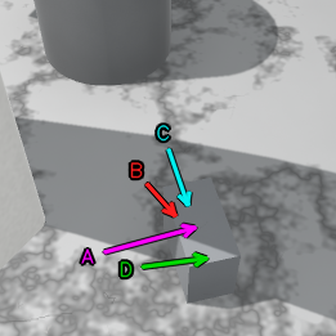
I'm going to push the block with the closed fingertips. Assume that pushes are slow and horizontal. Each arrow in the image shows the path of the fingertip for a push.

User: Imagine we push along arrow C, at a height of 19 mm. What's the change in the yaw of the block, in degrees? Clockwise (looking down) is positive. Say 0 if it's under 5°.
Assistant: 0
